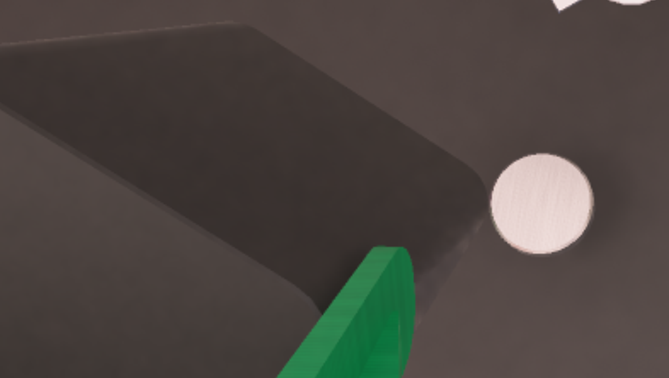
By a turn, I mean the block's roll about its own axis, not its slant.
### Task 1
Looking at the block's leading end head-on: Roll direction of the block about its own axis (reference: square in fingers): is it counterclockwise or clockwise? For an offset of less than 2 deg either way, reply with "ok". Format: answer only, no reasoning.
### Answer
counterclockwise

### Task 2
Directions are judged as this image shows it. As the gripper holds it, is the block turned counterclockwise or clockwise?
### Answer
clockwise

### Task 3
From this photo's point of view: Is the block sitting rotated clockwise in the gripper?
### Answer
yes
